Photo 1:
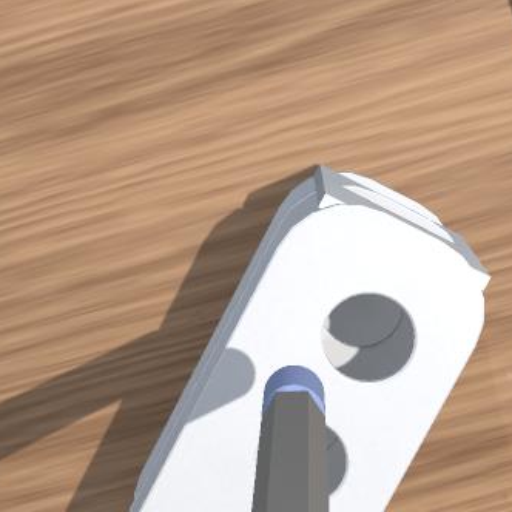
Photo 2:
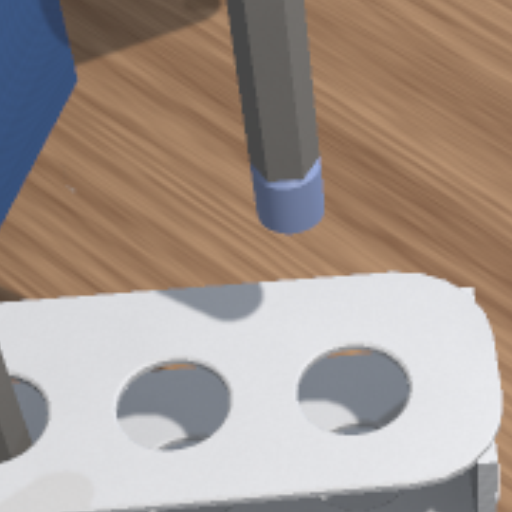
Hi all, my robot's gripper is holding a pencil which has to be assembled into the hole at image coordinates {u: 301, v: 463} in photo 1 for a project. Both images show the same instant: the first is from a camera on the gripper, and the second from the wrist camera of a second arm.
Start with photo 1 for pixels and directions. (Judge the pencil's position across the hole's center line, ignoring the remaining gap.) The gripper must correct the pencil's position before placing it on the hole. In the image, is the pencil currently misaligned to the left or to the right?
To the left
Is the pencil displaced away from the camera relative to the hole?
No
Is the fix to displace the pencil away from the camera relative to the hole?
Yes
